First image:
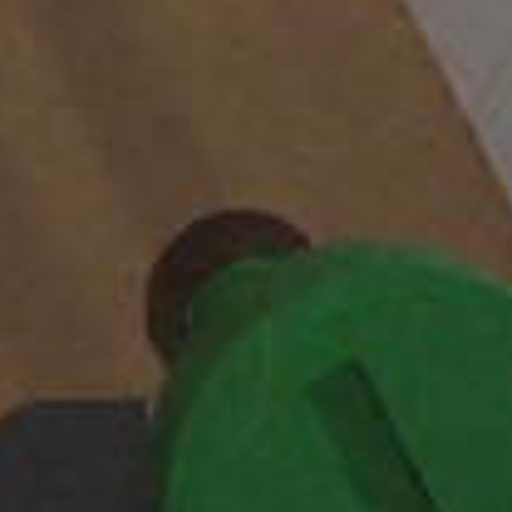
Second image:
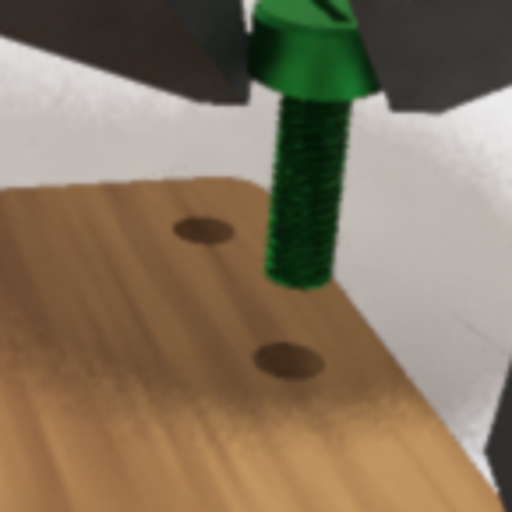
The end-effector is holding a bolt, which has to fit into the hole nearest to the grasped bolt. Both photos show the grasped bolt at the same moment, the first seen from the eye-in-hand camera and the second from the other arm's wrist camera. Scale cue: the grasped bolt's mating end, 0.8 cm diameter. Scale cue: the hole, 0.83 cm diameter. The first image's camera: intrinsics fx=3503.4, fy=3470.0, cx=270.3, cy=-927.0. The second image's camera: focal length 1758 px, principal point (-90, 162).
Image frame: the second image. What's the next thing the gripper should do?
It's lined up and straight, so push it straight in.
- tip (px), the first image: (273, 352)
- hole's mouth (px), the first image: (239, 307)
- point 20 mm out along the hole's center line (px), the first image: (303, 388)
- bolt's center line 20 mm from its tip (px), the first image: (348, 447)
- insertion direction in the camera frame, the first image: [-0.13, 0.19, 0.97]
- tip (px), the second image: (297, 275)
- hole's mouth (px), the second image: (288, 360)
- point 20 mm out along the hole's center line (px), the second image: (305, 204)
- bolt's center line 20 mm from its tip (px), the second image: (314, 110)
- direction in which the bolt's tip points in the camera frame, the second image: [0.00, 0.91, 0.41]
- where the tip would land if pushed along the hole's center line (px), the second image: (288, 361)
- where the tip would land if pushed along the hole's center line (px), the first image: (239, 309)

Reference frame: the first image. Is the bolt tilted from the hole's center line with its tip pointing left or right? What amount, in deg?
0°

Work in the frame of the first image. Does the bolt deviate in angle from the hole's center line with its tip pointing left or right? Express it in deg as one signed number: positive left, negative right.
0
